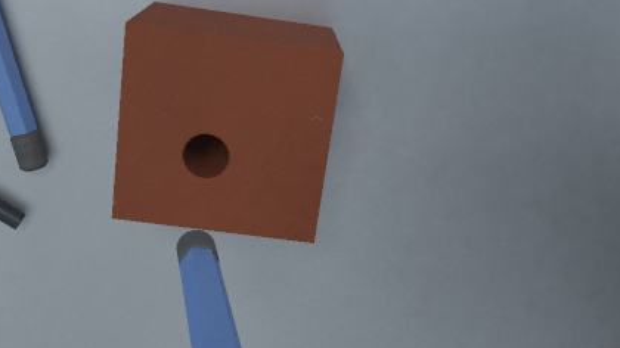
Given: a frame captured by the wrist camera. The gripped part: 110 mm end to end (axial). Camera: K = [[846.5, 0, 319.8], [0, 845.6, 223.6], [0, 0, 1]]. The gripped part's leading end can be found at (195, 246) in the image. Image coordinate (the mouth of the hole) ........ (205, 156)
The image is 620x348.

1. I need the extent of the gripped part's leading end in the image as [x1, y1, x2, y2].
[181, 232, 210, 259]
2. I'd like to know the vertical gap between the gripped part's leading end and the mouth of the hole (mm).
25.9 mm
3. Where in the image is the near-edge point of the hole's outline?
(211, 135)
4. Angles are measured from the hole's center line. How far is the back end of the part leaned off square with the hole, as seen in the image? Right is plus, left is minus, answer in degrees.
9°
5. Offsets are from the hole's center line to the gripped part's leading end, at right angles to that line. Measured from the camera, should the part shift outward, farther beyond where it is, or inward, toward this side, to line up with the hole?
Inward
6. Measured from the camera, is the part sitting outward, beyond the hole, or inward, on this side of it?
Outward
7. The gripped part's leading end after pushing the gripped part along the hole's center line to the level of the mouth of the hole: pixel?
(205, 207)
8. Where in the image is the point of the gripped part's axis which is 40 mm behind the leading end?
(212, 327)
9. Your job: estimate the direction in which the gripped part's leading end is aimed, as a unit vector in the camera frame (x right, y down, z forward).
[-0.21, -0.33, 0.92]
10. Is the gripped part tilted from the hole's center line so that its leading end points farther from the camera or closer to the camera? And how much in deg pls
farther, 3°
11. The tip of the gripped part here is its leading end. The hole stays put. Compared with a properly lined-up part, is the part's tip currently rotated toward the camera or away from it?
The tip is rotated 3° away from the camera.
